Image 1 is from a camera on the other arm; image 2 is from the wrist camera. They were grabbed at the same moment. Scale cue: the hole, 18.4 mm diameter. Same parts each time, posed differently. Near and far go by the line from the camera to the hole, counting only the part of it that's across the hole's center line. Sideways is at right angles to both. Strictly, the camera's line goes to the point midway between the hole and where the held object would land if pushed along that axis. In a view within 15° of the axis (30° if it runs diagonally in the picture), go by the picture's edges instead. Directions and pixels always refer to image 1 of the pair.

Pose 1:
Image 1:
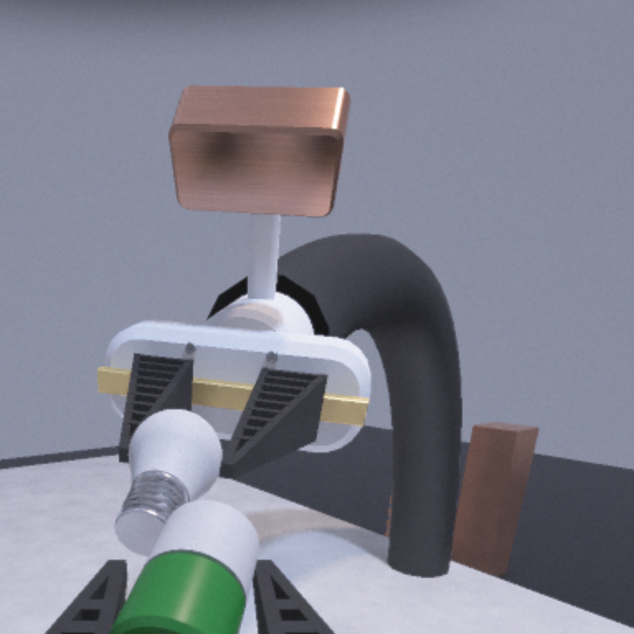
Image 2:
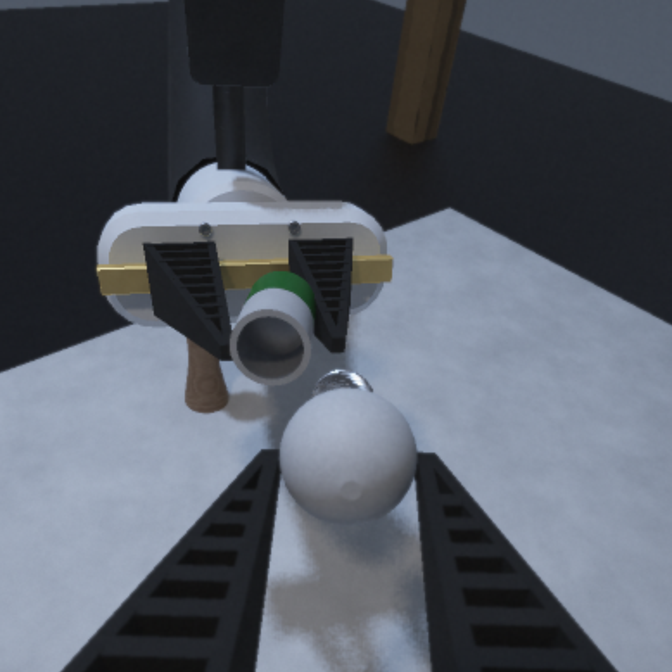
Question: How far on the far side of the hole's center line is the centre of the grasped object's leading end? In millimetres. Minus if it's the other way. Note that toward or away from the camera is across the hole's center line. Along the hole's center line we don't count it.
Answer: 15.5

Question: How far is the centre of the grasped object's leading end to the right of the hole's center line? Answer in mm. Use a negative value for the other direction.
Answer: -15.5

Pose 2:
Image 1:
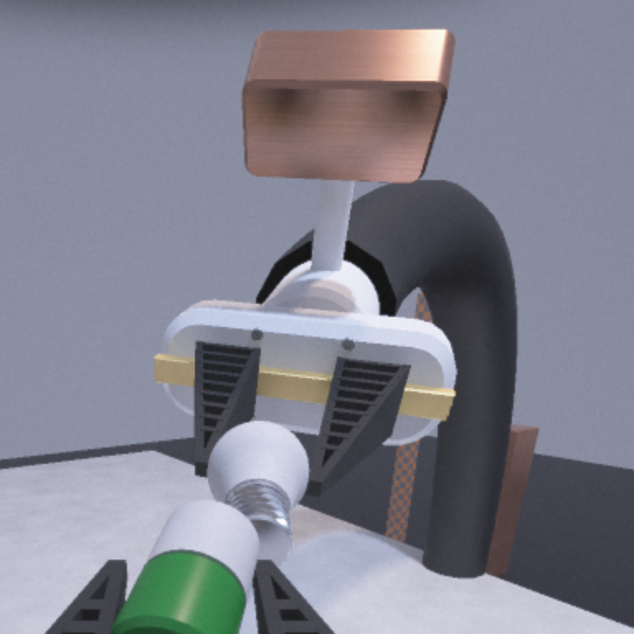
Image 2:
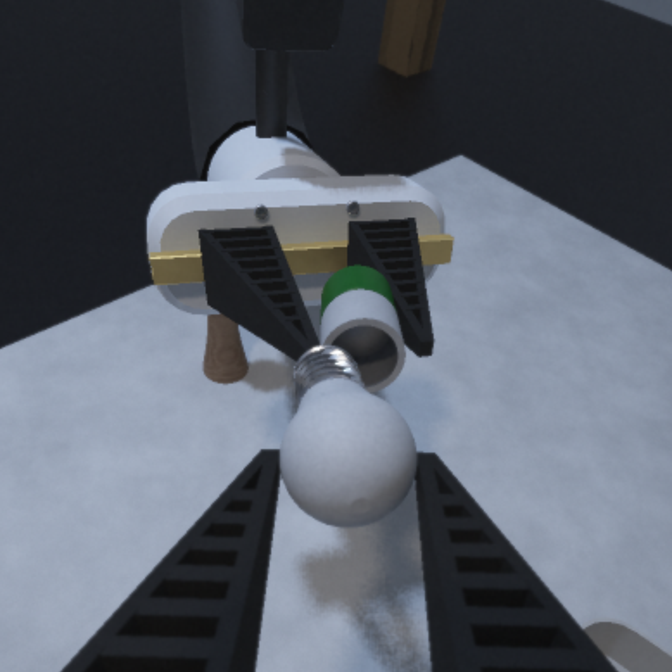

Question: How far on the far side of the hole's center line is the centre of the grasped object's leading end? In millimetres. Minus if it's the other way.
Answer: 0.3

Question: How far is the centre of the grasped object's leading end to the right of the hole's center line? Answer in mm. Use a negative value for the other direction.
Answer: 10.2

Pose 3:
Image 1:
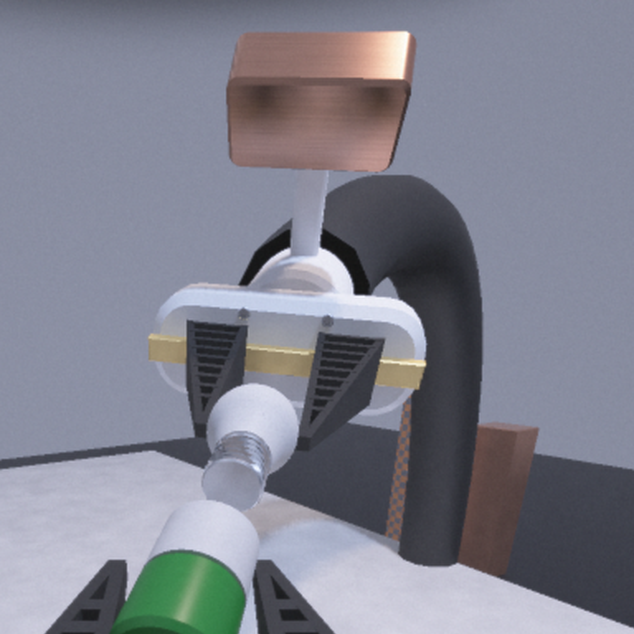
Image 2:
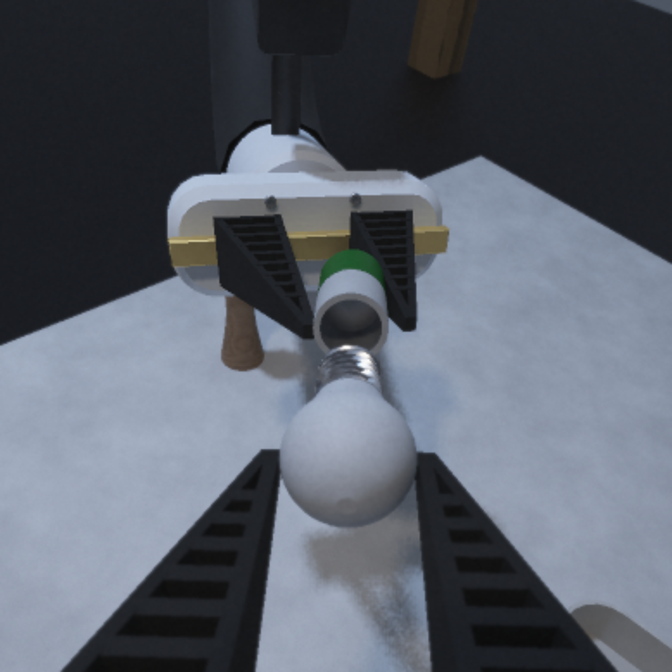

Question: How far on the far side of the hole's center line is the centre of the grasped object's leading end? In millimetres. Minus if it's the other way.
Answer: 0.0

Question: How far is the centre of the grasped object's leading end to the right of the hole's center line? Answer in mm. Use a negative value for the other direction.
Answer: 0.0

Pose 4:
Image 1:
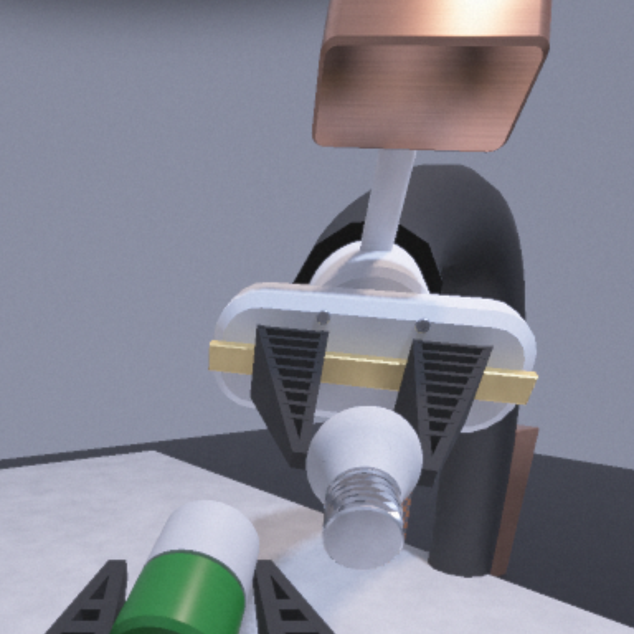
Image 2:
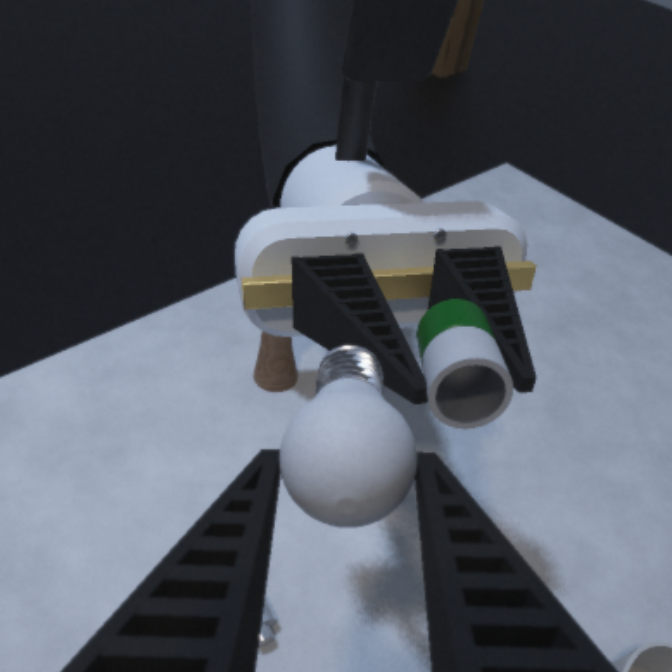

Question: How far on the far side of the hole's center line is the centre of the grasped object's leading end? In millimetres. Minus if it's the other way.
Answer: -7.2

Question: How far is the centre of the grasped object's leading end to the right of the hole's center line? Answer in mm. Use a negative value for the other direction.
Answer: 31.9

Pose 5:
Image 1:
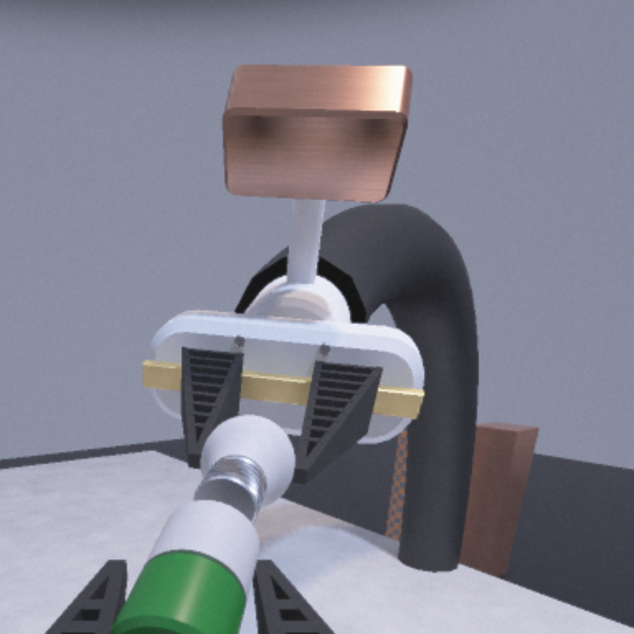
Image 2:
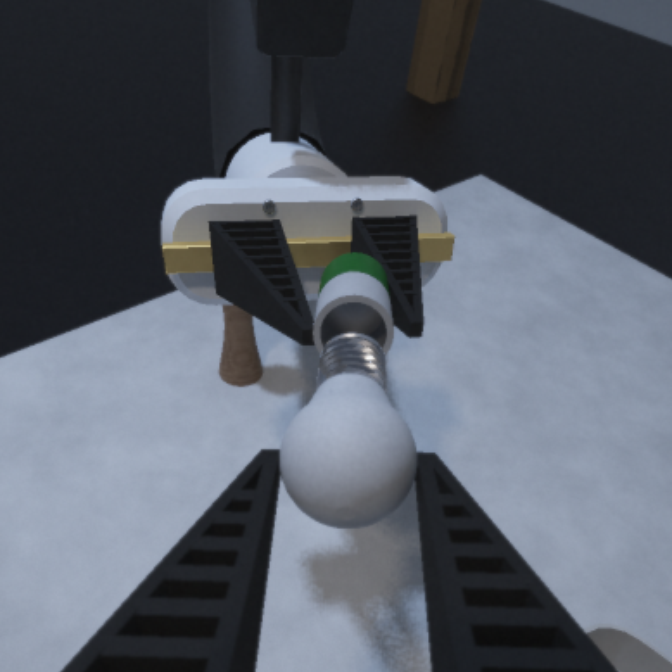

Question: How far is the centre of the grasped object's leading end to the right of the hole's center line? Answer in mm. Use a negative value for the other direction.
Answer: 0.1

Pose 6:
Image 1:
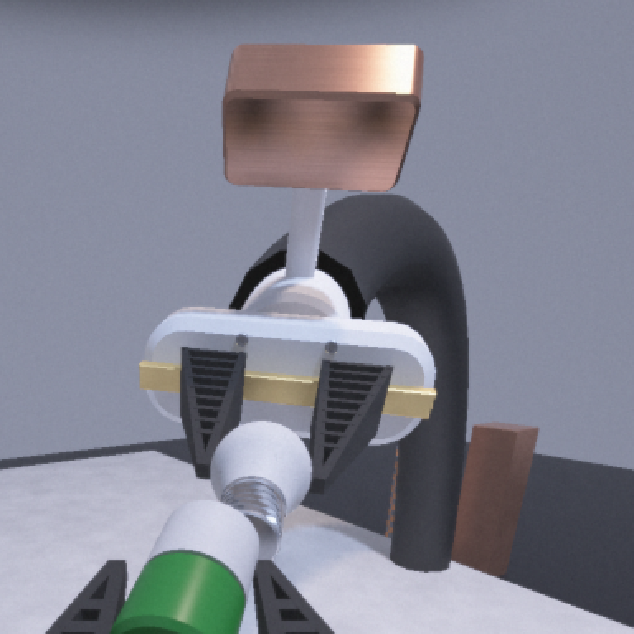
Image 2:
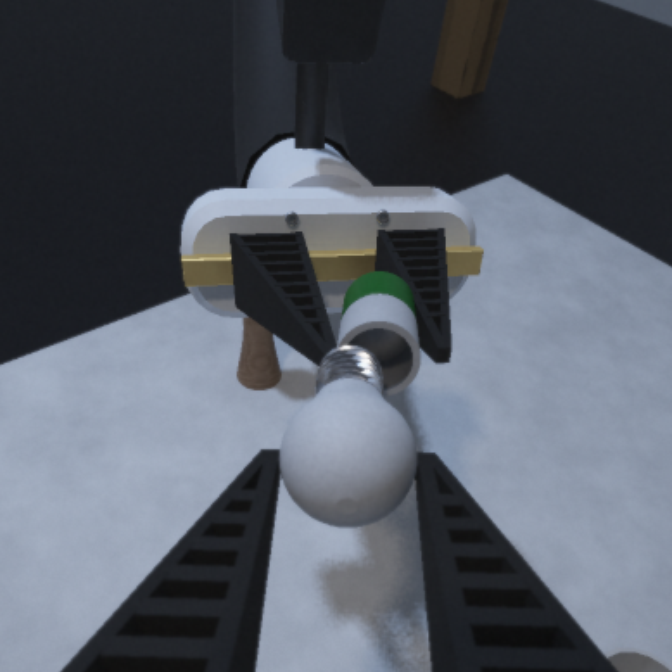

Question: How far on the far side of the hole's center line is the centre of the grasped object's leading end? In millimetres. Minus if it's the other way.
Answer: 0.1

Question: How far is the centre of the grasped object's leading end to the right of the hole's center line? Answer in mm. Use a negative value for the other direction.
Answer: 7.3
